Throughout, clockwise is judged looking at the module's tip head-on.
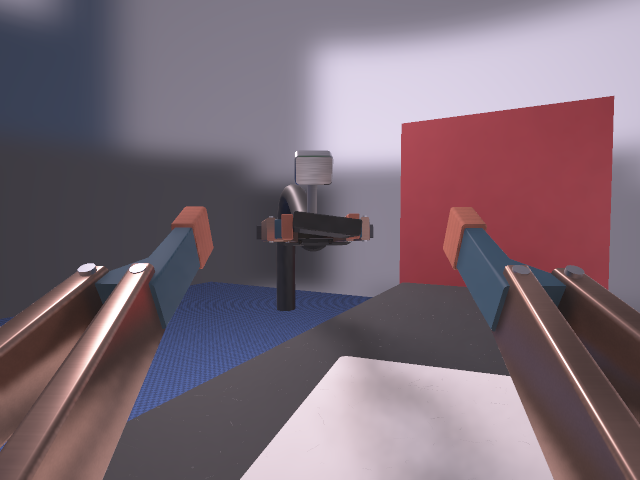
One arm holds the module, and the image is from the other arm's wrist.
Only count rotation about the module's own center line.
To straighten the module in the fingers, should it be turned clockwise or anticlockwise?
Anticlockwise
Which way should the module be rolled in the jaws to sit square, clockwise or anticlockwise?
Anticlockwise
